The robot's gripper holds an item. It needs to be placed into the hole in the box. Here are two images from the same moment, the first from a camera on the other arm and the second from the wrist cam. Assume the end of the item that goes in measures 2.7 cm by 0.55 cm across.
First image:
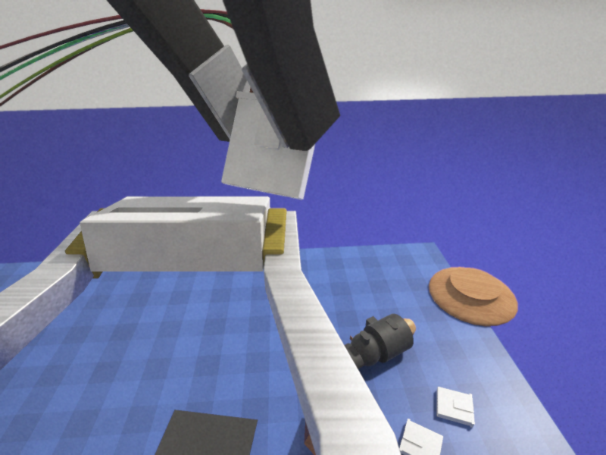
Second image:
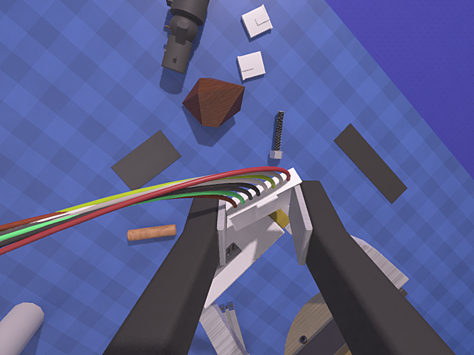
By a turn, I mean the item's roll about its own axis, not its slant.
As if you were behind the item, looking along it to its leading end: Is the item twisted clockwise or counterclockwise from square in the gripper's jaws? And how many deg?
Counterclockwise, 26.7°
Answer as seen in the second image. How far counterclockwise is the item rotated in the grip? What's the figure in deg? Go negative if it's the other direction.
26.7
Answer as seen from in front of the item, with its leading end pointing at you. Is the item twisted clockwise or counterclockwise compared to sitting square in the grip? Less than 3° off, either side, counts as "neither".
Clockwise
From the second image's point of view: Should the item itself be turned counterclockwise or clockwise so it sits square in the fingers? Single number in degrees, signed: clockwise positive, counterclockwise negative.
26.7
